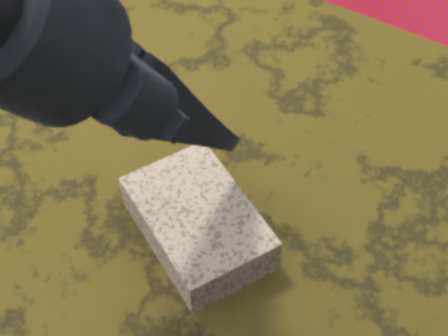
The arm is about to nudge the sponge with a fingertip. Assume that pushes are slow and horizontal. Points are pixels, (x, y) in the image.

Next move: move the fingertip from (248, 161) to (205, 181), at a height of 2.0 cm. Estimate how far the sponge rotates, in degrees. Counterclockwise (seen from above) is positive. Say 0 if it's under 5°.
19

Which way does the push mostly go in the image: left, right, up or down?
left
